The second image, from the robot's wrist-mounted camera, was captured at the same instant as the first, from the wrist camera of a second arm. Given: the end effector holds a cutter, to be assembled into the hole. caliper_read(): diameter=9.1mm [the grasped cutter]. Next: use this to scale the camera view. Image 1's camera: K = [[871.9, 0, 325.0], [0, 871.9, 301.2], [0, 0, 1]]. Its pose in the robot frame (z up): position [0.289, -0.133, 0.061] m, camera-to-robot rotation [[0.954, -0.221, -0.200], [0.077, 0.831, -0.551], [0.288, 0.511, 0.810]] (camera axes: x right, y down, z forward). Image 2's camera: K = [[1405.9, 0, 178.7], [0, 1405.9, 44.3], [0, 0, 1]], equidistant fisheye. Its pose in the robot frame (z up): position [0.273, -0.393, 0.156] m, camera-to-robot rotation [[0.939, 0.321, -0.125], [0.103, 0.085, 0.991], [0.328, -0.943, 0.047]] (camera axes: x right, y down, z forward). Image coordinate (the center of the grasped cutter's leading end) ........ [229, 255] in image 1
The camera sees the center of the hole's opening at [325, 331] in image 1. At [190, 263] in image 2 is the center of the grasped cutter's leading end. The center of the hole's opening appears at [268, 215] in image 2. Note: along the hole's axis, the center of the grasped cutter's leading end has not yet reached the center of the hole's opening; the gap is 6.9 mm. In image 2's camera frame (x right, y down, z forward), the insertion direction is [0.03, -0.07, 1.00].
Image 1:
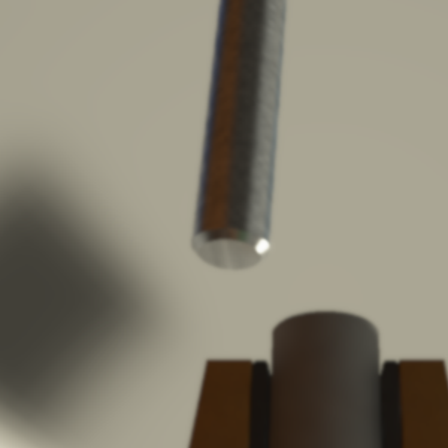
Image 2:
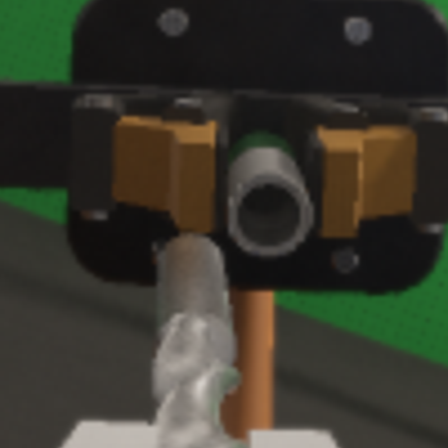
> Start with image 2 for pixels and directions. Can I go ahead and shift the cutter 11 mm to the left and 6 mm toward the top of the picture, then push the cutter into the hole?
Not yet. That move goes the wrong way. Shift the cutter 11 mm to the right and 6 mm toward the top of the picture. Then guide it straight in.
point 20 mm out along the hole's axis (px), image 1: [325, 186]
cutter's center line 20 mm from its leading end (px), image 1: [242, 114]
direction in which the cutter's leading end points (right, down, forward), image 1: [-0.03, 0.90, -0.43]
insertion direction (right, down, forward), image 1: [0.00, 0.91, -0.42]
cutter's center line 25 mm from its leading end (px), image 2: [192, 306]
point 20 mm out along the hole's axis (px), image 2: [273, 244]
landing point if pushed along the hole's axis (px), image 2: [192, 253]
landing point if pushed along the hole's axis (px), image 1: [226, 309]

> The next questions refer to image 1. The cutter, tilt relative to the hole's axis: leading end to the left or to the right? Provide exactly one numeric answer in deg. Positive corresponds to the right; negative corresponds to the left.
-2

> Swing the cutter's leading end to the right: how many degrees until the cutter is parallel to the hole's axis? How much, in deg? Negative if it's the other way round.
2
